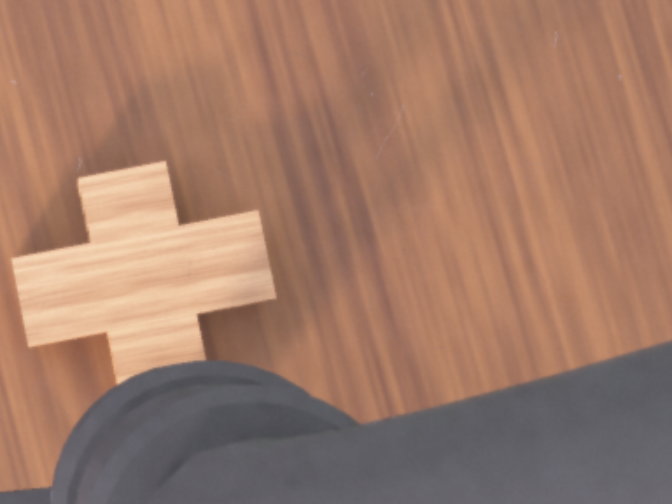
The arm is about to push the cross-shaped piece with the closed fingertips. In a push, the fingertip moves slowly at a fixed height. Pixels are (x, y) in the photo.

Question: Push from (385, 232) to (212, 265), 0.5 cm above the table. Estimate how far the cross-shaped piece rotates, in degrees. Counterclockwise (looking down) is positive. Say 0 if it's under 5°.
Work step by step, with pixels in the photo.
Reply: In the photo, it goes mostly left.
The center of mass is at (142, 279).
The push's line passes through the center of mass.
Pushing left, through the center of mass, slides it with almost no turn.
Answer: 0
